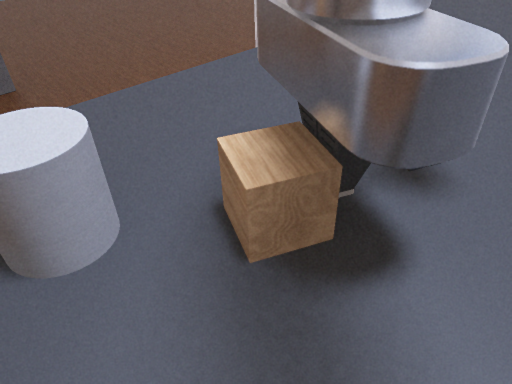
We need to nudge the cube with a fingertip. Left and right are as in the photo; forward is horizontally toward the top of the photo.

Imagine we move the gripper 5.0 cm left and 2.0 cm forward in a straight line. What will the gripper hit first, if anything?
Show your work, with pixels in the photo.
Path of the gripper's tip: (333, 191) to (252, 174)
Height above the table: 0.6 cm to 0.6 cm
After 0.4 cm, a finger hits the cube at (327, 151).
Answer: The cube
